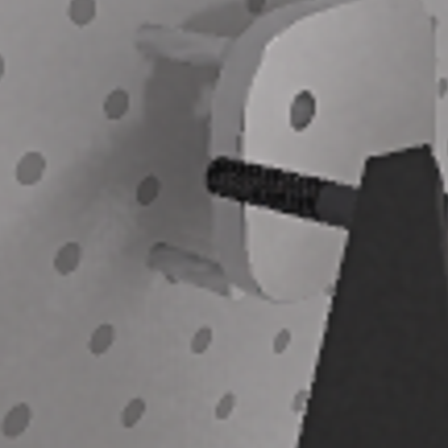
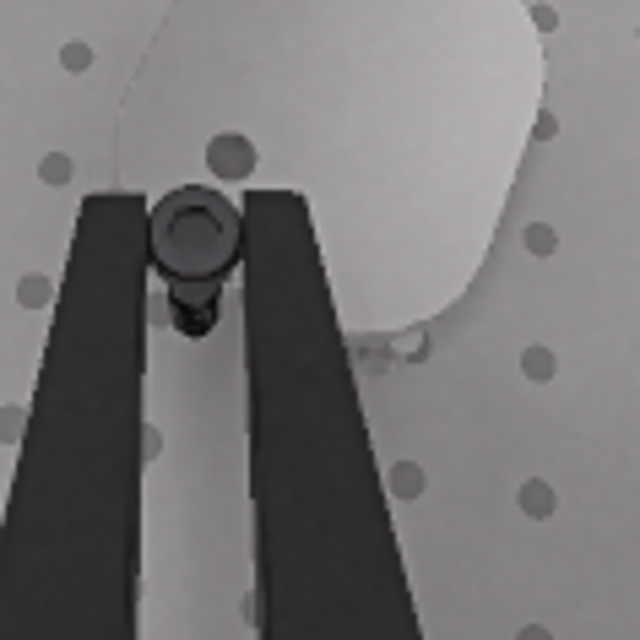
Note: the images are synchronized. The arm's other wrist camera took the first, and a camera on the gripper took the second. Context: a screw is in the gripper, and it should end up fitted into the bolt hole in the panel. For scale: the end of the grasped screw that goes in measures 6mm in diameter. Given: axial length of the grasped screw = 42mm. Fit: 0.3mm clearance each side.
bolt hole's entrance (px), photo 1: (302, 110)
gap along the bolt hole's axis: 0.5 mm
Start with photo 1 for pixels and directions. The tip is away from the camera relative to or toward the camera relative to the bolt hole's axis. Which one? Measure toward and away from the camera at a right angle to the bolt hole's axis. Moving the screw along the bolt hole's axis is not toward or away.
toward
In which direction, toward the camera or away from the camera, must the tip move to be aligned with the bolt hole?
away
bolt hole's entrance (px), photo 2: (231, 156)
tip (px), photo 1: (218, 175)
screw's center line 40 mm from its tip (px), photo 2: (194, 236)
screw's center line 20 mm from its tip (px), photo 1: (321, 200)
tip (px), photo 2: (194, 313)
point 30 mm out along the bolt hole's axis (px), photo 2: (258, 70)
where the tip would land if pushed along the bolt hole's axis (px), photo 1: (216, 174)
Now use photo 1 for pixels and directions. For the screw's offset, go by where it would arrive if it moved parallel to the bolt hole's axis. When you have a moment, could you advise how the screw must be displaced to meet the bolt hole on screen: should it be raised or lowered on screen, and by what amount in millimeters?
Raised, 12.8 mm
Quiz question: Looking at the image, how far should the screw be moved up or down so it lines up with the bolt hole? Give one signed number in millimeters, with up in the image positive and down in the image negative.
+12.8 mm
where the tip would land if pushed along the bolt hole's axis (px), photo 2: (194, 314)
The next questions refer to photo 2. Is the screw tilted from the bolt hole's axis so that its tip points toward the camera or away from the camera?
away
